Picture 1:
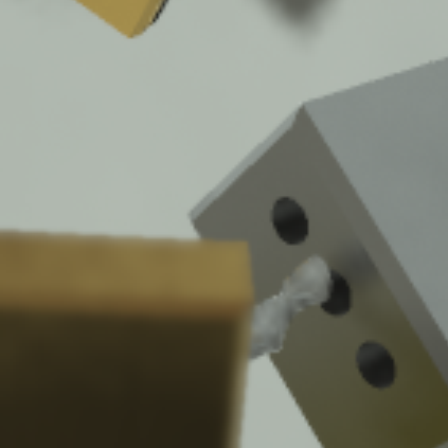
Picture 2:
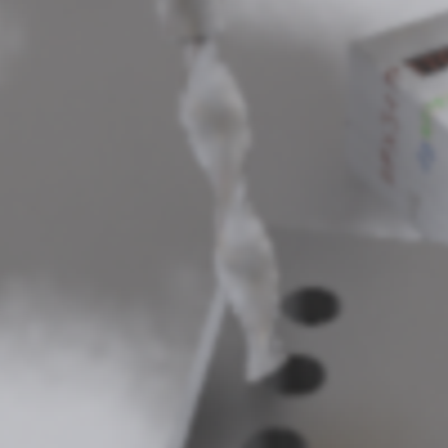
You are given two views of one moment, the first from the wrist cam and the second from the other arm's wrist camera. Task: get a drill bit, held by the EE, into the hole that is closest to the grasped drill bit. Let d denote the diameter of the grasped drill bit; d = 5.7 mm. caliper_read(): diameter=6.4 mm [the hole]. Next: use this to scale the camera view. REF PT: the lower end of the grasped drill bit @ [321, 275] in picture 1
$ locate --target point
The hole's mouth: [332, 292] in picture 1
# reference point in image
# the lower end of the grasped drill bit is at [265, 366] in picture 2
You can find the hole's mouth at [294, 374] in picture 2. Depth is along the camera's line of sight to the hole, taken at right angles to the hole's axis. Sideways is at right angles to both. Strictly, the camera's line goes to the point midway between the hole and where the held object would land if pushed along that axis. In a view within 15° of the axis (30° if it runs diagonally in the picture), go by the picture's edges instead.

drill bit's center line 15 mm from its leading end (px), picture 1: [269, 325]
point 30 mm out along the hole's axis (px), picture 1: [155, 372]
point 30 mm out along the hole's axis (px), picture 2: [293, 112]
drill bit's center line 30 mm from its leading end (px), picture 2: [202, 63]
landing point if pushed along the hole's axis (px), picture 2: [266, 386]
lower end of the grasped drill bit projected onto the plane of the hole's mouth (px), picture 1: [335, 269]

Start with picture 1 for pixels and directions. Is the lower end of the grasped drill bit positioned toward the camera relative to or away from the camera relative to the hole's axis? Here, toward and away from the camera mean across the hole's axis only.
toward

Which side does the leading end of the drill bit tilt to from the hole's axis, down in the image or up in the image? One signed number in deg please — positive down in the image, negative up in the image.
-11

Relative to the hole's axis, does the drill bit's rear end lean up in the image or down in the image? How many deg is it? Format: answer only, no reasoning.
down, 11°

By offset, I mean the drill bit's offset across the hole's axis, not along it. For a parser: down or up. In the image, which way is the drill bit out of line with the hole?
up

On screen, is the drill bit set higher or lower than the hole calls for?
higher

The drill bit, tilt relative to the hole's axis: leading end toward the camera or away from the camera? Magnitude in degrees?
away, 15°

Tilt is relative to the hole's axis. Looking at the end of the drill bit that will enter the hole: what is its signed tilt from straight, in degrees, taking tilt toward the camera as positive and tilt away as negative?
-15°
